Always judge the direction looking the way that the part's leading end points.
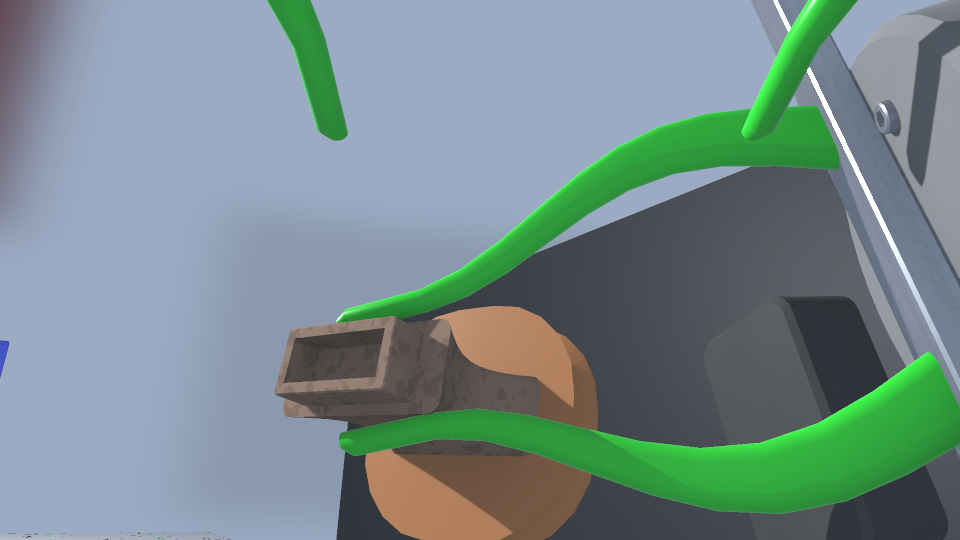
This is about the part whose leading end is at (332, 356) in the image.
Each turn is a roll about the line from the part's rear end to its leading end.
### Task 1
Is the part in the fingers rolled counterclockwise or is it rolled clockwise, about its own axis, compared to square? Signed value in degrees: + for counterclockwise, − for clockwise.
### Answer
13
